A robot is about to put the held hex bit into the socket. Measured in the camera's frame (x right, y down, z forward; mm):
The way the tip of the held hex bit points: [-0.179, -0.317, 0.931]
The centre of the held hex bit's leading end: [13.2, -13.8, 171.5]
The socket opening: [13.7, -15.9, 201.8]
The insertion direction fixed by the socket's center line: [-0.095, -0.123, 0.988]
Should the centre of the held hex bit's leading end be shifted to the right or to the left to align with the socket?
right
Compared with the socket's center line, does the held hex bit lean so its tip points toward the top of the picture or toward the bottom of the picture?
up
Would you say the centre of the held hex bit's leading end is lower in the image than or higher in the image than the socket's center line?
higher
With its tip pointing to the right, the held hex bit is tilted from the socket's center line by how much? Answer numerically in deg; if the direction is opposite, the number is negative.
-5
